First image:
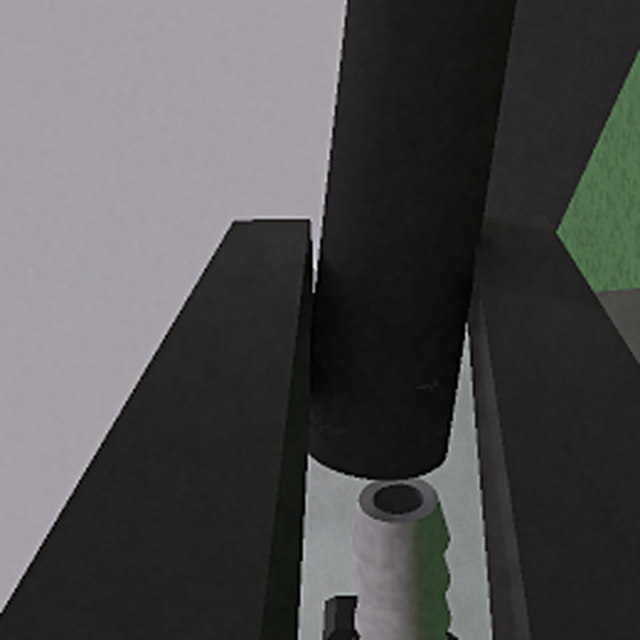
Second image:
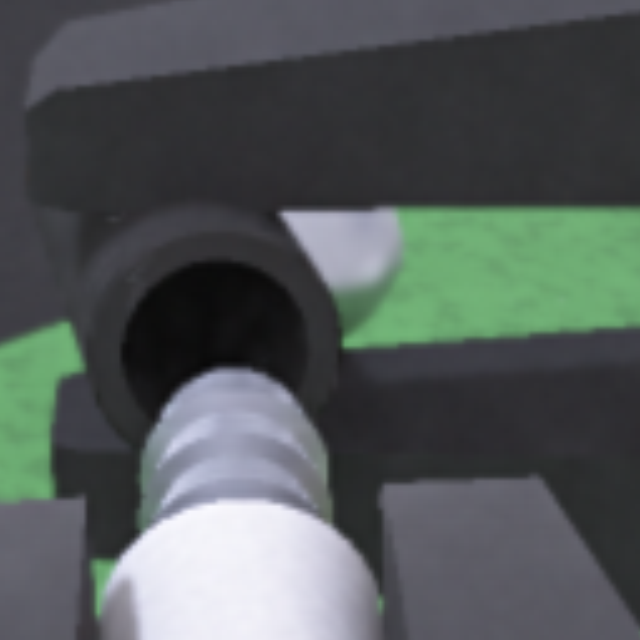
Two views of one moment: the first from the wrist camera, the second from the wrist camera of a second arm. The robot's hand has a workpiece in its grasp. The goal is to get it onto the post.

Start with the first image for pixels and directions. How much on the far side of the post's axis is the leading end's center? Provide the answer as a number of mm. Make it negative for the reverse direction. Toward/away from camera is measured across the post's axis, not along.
1

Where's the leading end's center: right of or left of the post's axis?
left

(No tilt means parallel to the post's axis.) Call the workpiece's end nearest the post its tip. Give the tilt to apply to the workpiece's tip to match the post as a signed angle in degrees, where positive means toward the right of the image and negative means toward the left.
+9°

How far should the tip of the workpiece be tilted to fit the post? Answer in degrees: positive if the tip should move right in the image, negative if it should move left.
+9°

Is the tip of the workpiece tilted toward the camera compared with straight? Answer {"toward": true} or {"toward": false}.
{"toward": true}
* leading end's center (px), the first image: (372,446)
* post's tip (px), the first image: (398,498)
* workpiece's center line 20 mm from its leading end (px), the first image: (405,201)
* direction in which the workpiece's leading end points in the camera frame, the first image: [-0.12, 0.92, 0.38]
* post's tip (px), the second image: (232,435)
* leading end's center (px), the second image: (215,352)
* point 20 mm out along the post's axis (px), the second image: (224,256)
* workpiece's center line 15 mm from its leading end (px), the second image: (176,271)
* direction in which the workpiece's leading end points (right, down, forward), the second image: [0.11, 0.36, -0.93]
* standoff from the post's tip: 5 mm
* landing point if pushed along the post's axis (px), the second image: (217,397)
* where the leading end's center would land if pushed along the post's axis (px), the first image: (374,495)

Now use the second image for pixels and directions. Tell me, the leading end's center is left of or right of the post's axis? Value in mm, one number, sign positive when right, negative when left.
-1

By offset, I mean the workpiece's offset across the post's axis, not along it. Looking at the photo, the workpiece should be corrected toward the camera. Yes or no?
No

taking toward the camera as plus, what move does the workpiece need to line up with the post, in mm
-2 mm
